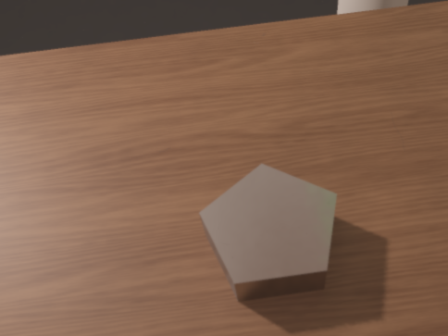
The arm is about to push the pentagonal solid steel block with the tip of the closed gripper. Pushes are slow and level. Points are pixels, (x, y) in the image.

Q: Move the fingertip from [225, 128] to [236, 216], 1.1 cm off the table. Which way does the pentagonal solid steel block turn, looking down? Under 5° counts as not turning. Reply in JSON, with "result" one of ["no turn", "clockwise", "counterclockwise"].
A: {"result": "counterclockwise"}

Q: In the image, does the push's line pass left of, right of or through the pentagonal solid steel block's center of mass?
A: Left of it

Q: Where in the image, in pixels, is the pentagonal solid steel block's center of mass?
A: [272, 233]

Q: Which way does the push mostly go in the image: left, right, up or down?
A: down
